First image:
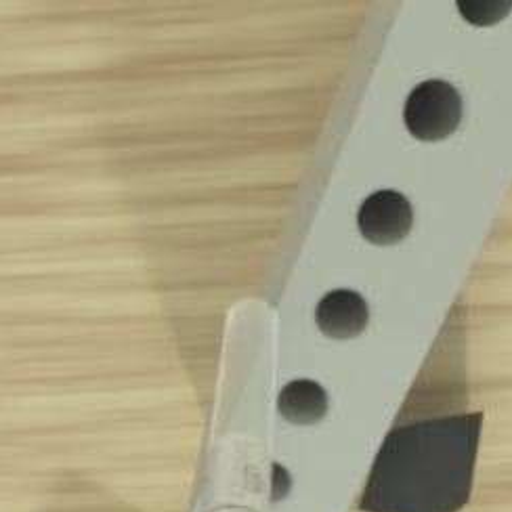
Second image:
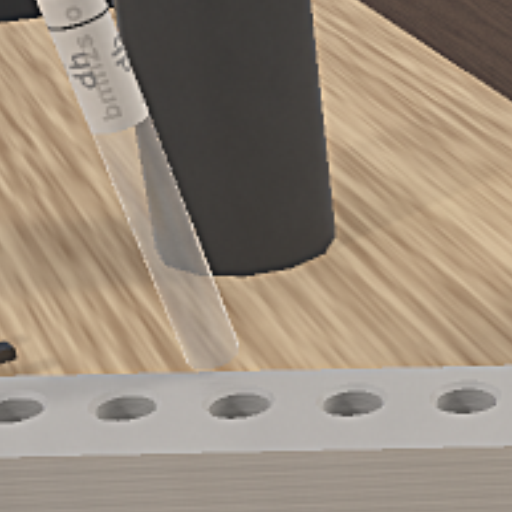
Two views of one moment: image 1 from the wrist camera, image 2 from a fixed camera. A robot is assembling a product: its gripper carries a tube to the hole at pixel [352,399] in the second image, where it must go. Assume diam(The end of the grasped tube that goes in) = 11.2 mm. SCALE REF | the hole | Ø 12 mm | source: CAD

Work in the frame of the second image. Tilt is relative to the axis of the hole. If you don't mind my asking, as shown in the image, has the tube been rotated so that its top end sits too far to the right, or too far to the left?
Its top end sits 12° too far to the left.
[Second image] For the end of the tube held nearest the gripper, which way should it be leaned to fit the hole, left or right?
right
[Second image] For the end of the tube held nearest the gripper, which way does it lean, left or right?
left
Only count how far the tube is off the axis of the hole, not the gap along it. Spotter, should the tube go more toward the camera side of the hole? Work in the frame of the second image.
Yes
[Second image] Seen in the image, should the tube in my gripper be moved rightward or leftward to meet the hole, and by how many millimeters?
Rightward, 26.0 mm
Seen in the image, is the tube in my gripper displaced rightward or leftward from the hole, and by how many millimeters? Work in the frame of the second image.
Leftward, 26.0 mm
